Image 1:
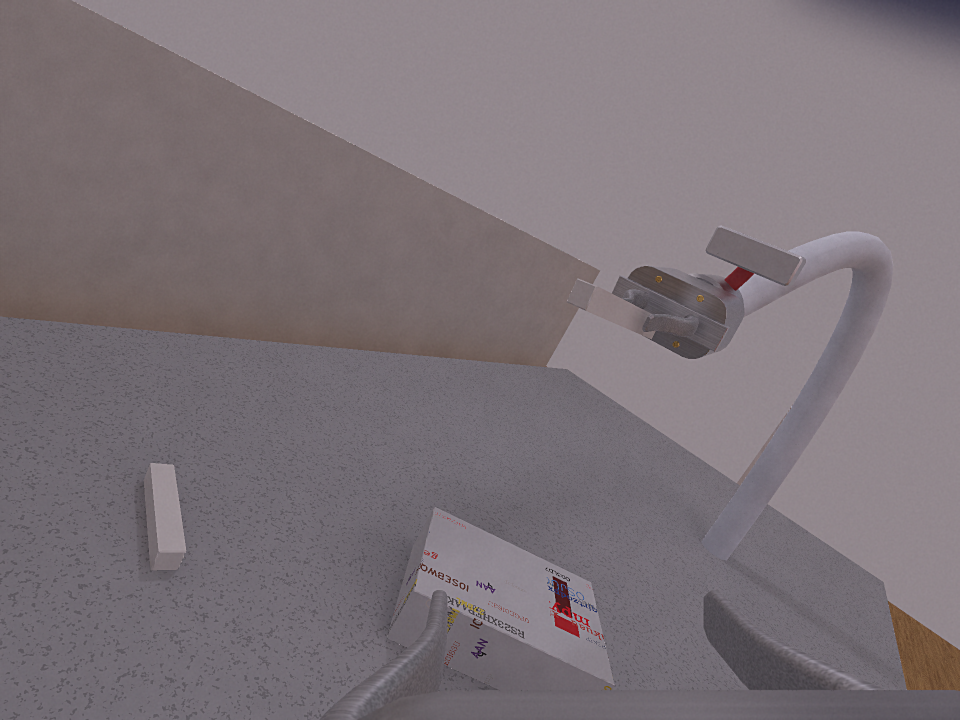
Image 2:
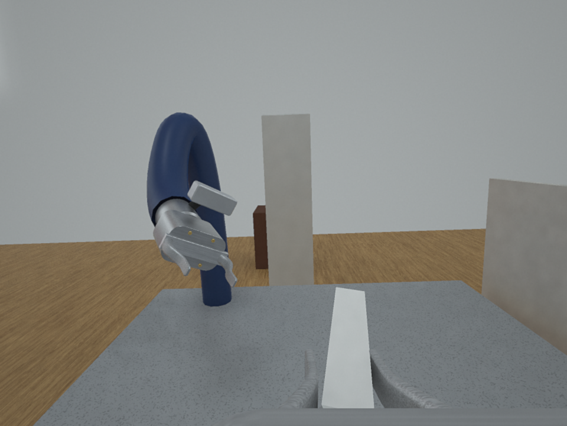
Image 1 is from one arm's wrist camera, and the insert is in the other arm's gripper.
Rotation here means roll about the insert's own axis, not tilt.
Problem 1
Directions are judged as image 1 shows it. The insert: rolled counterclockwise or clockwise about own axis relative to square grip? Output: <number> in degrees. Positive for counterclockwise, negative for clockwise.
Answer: 4
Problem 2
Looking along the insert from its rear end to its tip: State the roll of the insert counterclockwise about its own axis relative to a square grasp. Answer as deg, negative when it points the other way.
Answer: -4
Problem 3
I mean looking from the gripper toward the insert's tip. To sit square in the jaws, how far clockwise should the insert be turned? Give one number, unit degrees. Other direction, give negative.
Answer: -4
